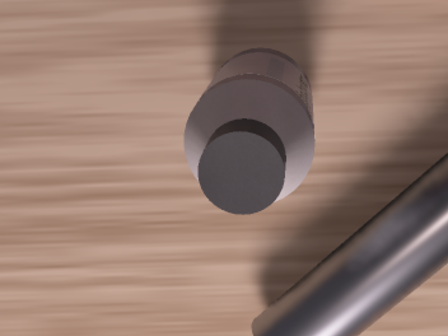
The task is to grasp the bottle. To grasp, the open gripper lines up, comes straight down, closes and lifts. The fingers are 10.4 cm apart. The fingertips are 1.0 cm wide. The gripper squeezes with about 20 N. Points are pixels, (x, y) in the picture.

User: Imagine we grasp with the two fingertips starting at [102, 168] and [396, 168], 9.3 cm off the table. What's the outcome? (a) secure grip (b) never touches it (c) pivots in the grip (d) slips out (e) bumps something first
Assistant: a
